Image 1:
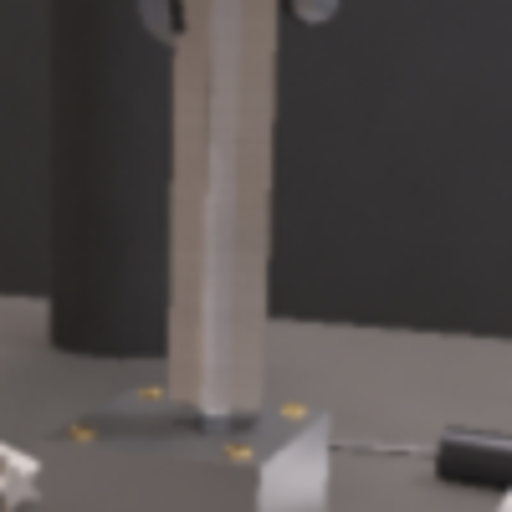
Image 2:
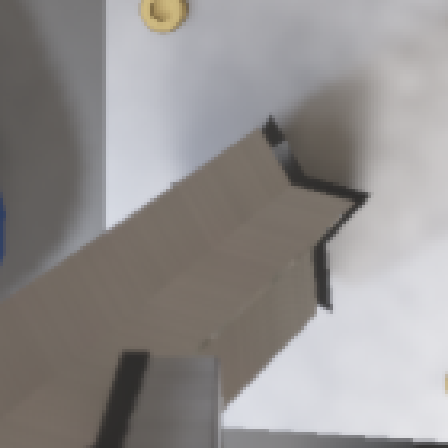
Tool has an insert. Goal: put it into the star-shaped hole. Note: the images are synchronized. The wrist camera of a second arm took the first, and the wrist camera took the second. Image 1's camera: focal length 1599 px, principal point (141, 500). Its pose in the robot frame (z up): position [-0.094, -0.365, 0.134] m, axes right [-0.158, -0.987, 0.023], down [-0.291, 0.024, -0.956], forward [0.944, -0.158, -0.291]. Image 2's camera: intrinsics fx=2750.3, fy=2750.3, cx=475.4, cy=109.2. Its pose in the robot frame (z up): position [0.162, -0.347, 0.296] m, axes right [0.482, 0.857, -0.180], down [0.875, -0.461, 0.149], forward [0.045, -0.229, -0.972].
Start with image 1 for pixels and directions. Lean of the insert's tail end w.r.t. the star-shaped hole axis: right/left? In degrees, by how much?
0 deg
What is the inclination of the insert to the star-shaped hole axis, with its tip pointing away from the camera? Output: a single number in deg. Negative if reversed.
-1
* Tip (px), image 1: (219, 406)
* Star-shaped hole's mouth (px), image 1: (219, 423)
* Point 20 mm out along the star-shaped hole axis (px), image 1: (223, 311)
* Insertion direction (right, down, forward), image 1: [-0.02, 0.96, 0.29]
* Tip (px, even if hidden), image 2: (261, 226)
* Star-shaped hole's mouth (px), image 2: (270, 222)
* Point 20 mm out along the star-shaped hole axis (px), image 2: (208, 268)
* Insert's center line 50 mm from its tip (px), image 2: (86, 371)
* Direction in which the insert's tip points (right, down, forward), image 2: [0.17, -0.16, 0.97]
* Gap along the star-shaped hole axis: 3 mm
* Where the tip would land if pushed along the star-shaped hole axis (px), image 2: (270, 219)
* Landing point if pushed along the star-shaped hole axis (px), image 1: (218, 424)
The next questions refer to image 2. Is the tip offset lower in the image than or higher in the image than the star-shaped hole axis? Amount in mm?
0 mm
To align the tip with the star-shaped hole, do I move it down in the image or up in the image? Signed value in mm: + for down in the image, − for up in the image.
0
